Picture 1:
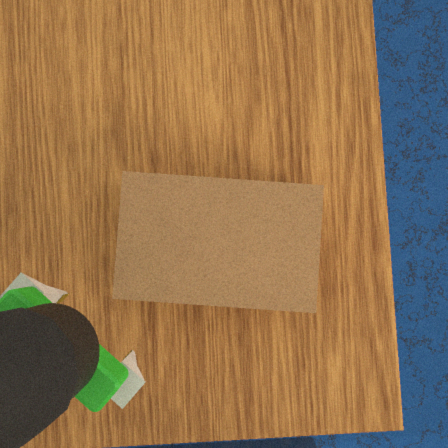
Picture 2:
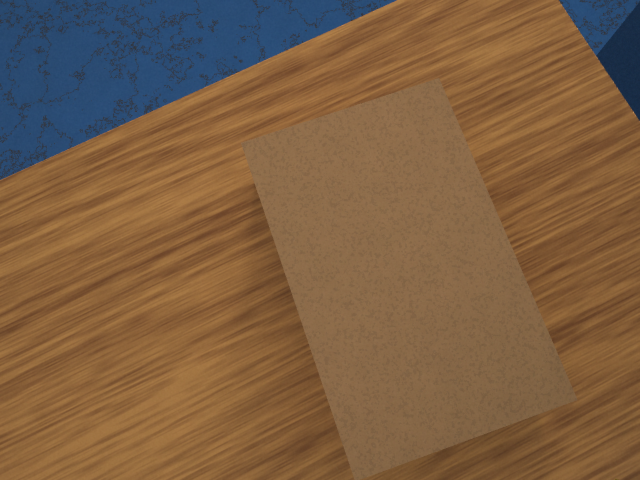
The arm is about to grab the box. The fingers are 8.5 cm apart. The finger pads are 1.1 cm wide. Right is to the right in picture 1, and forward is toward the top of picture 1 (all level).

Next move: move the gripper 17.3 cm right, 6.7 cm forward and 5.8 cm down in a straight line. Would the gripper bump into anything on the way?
Yes
